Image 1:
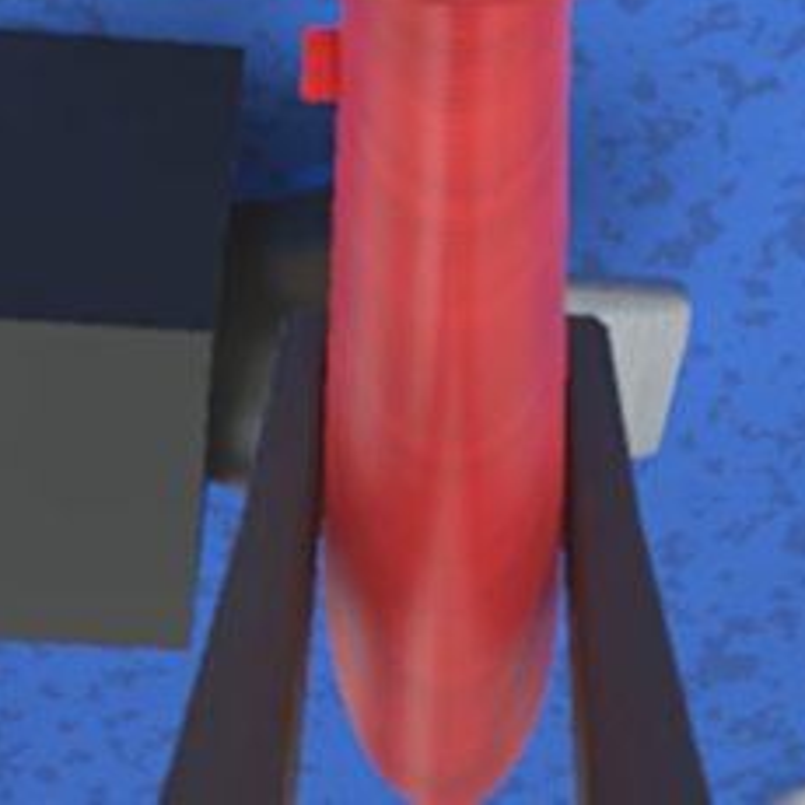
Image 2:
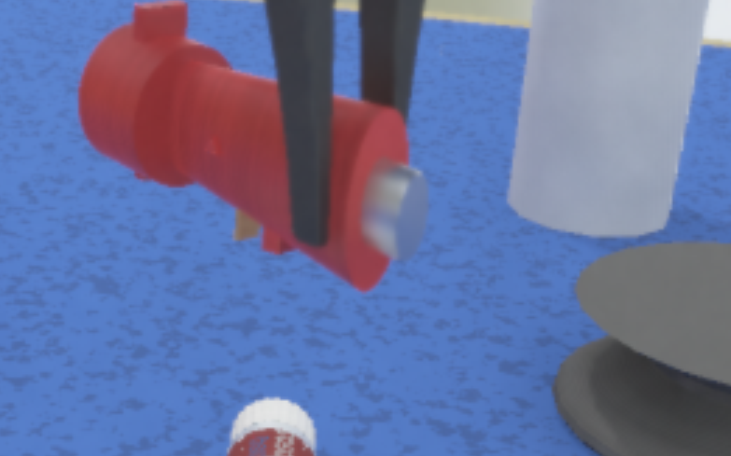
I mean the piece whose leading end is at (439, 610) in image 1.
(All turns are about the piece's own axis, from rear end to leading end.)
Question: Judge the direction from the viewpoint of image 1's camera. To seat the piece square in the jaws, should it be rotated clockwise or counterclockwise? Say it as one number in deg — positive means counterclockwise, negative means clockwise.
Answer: -2
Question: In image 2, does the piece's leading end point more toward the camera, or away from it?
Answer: toward
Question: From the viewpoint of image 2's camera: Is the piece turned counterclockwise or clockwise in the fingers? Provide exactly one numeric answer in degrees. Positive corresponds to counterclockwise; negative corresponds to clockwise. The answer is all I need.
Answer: -2
